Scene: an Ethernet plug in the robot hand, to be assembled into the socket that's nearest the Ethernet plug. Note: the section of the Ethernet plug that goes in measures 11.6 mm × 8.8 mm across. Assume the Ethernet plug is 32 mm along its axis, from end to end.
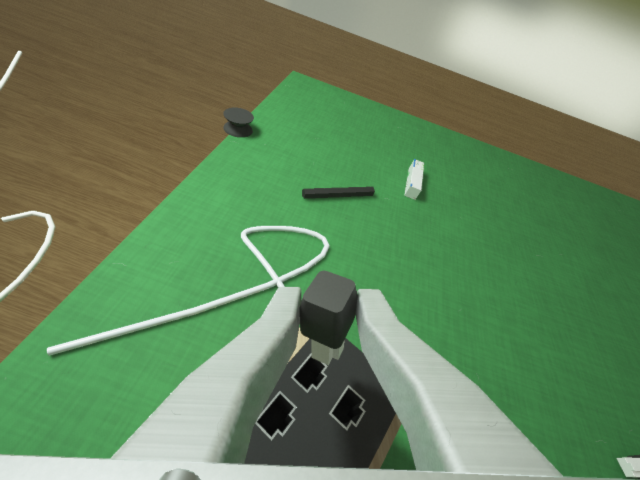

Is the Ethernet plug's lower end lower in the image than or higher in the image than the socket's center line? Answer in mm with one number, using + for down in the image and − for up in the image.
-2
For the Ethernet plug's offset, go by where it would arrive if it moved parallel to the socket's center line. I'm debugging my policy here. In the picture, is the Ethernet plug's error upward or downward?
Upward
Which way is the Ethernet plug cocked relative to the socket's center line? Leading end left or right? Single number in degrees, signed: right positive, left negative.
13
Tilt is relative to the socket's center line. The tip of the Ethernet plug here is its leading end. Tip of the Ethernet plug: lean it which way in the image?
Left
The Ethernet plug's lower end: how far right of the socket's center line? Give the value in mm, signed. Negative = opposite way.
2
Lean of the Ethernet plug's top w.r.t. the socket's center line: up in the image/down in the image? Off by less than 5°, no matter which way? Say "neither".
Up
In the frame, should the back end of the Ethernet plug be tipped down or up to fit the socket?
down
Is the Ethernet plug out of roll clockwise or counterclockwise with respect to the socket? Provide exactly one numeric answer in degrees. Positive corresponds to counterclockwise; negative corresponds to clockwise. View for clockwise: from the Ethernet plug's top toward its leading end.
10
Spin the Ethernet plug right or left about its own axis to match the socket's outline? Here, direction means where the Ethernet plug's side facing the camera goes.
Left
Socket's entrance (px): (309, 371)
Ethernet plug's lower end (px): (326, 348)
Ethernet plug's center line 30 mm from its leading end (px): (329, 294)
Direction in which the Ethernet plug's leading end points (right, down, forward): [-0.01, 0.77, 0.64]
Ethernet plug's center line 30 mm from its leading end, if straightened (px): (353, 310)
